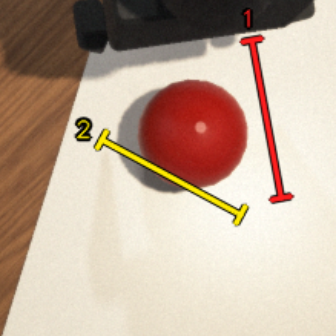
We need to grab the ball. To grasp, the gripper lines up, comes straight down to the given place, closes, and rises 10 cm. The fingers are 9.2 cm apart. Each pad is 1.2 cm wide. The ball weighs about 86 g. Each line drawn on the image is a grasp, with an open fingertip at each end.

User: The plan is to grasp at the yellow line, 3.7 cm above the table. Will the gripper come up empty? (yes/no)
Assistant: yes
